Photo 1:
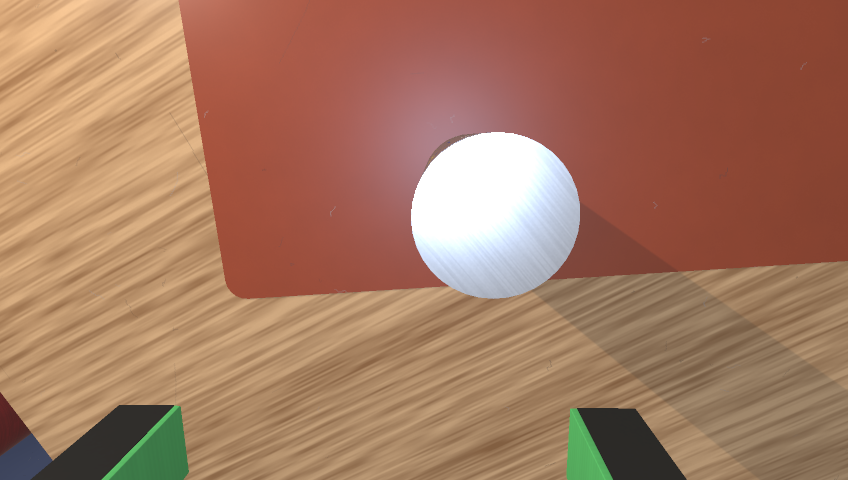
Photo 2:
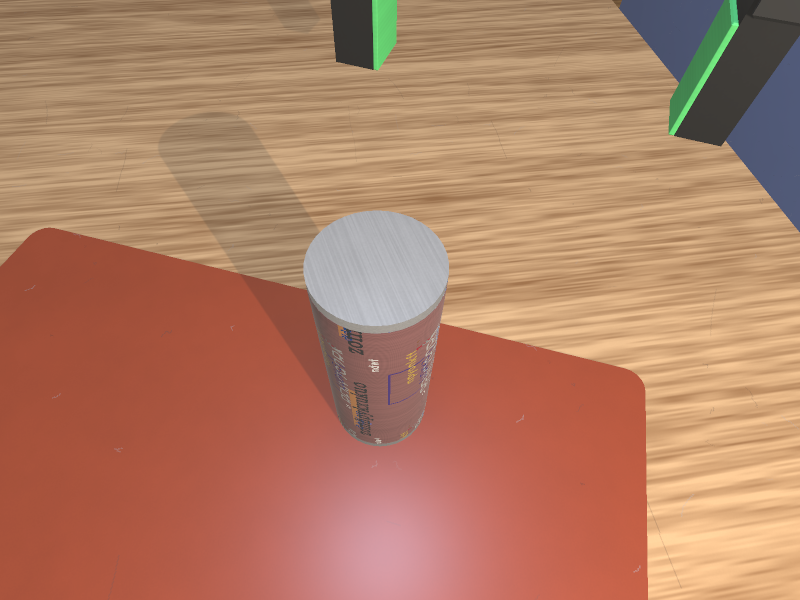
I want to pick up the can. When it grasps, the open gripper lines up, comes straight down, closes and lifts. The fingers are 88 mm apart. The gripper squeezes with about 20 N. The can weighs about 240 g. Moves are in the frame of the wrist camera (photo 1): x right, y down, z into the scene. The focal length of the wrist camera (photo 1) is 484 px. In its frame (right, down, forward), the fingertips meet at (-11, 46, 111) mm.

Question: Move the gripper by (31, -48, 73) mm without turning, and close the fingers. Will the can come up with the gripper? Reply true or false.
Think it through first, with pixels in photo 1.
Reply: Open fingertips: (359, 235) and (591, 234)
Their height above the table: 104 mm
Way in: clear.
The fingers overlap it by 30 mm from their tips.
Width at the pads: 52 mm
Once gripped, the pads press on it about 5° from head-on.
Weight: about 240 g
Center of mass: (478, 193), 12 mm horizontally from the middle of where it's gripped
The pads can hold that.
Answer: true
